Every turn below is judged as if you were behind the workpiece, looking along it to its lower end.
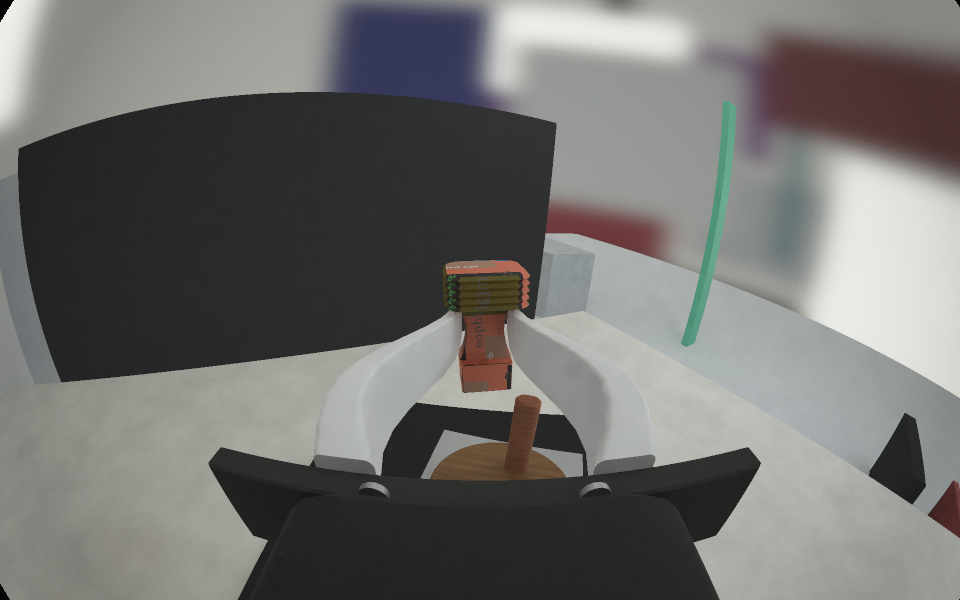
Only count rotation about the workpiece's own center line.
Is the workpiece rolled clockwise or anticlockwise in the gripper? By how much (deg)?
anticlockwise, 8°
